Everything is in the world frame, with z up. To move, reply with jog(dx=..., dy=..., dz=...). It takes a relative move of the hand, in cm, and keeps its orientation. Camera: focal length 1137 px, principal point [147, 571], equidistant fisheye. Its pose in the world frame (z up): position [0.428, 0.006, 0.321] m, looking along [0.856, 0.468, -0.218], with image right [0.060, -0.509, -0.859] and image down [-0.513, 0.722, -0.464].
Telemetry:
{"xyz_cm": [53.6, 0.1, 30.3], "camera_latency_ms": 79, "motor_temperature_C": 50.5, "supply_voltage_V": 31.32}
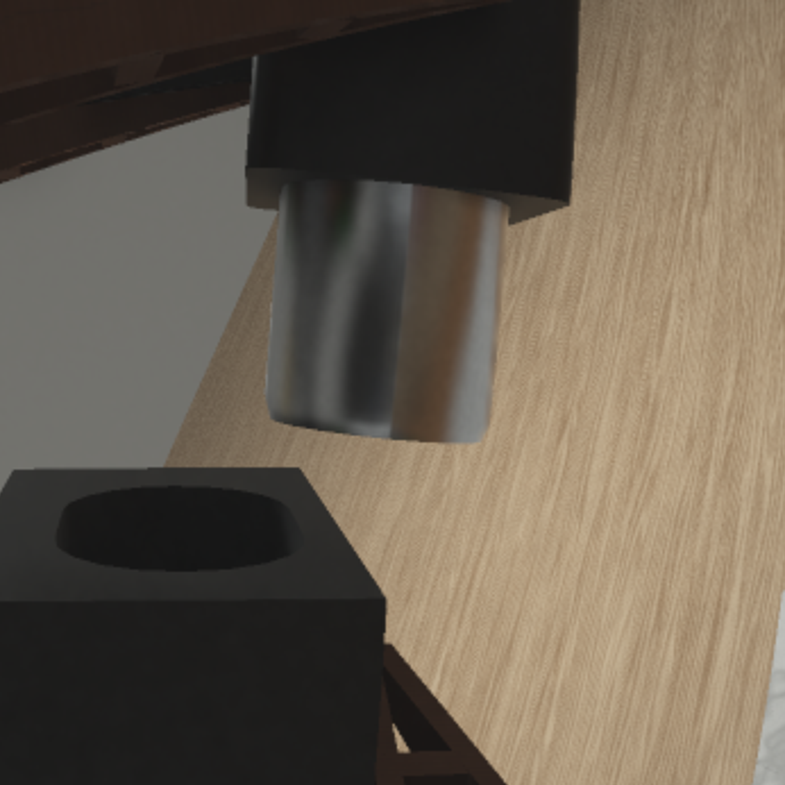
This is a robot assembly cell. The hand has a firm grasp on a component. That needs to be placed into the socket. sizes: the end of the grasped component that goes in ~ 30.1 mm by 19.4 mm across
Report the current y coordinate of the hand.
0.1 cm
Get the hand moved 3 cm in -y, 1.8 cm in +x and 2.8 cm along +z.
jog(dx=1.8, dy=-3.0, dz=2.8)
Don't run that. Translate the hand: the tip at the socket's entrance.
jog(dx=0.4, dy=2.0, dz=0.8)
